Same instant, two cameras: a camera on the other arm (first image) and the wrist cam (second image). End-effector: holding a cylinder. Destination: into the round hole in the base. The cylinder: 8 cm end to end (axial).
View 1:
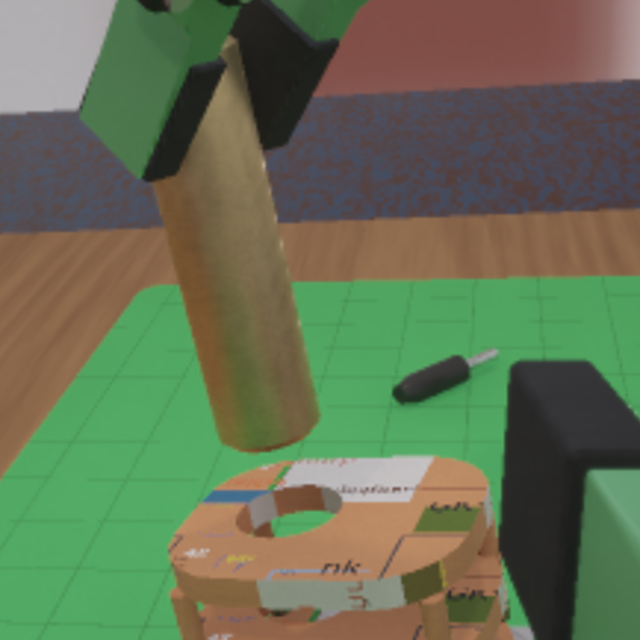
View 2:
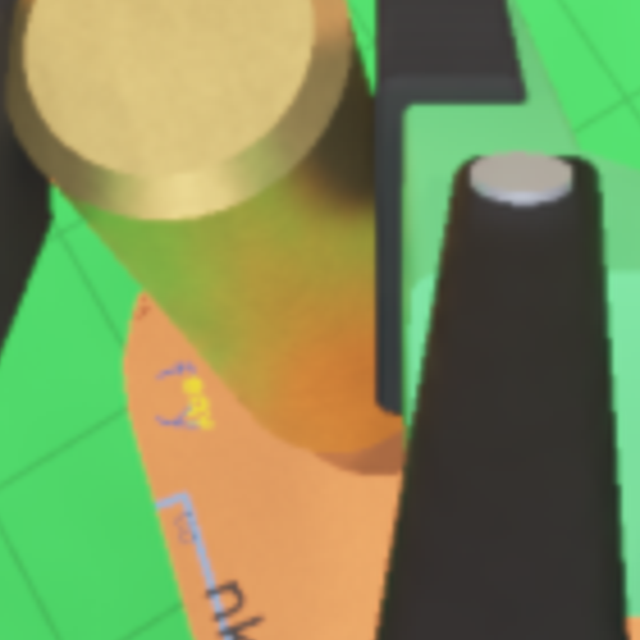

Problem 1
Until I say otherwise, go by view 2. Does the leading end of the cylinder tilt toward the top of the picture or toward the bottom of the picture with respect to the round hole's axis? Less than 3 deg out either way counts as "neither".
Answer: neither
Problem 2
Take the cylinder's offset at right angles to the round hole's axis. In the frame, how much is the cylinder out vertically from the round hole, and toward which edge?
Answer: 2.2 mm, toward the bottom edge
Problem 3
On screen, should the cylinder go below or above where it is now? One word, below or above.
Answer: above
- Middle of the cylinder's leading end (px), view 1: [271, 433]
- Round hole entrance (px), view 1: [289, 510]
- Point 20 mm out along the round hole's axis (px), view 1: [270, 426]
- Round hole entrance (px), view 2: [379, 367]
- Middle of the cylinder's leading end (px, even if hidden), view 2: [337, 346]
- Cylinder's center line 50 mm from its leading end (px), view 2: [253, 191]
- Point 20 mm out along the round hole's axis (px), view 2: [359, 323]
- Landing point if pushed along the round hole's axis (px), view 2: [358, 388]
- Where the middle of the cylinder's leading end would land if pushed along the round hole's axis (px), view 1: [290, 516]
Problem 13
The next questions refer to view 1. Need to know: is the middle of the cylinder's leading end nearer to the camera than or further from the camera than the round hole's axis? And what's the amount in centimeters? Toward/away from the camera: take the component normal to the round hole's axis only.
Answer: Nearer, 0.31 cm
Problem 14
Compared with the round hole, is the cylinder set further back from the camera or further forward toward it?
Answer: Further forward
